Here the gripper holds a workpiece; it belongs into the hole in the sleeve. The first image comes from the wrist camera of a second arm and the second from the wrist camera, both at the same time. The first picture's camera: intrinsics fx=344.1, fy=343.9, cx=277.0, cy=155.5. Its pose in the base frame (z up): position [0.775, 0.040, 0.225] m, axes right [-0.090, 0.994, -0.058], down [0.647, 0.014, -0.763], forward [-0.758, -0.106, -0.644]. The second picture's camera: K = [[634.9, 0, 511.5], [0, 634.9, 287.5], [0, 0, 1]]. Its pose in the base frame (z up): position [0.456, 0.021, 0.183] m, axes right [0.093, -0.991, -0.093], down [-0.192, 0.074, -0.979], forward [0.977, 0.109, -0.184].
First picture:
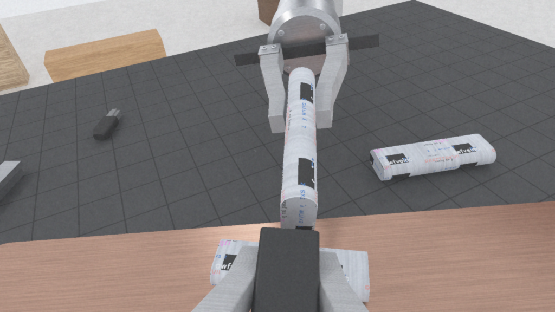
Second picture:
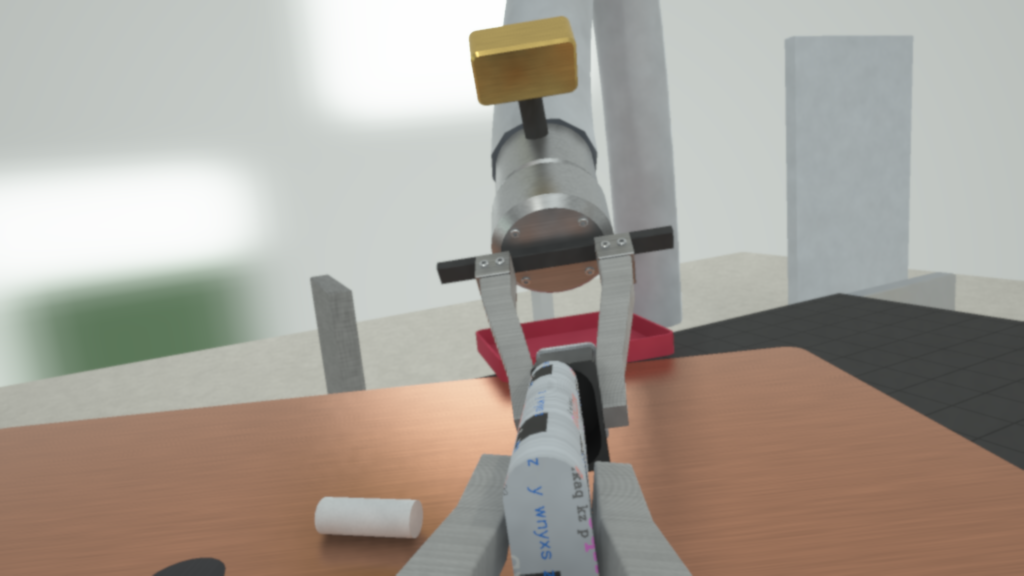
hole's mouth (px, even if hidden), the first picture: [288, 248]
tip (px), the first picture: [298, 218]
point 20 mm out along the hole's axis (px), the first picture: [291, 211]
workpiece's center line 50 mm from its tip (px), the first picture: [299, 142]
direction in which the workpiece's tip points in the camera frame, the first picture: [-0.06, 0.73, -0.68]
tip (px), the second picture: [556, 407]
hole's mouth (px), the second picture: [570, 418]
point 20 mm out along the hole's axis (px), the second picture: [569, 430]
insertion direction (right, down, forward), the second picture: [0.11, -0.01, 0.99]
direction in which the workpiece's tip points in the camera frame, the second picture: [0.08, -0.07, 0.99]
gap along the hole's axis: 12 mm
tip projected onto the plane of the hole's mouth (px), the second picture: [558, 400]
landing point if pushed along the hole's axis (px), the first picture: [297, 242]
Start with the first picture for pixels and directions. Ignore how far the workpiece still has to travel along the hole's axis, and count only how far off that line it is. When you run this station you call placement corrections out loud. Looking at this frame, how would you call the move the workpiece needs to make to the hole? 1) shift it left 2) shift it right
1
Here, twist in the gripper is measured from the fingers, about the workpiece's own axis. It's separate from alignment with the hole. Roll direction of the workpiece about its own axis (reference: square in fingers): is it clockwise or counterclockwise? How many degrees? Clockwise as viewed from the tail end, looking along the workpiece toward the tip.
counterclockwise, 11 degrees
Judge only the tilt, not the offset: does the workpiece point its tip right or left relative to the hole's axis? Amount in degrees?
right, 1 degree
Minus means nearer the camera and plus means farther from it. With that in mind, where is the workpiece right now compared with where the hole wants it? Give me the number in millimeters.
-7 mm
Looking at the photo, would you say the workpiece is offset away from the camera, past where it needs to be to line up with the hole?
No
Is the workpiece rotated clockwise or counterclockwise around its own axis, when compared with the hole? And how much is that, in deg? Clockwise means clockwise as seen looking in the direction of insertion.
clockwise, 1 degree
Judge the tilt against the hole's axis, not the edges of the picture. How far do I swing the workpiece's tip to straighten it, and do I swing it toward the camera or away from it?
4°, away from the camera
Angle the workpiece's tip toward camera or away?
away
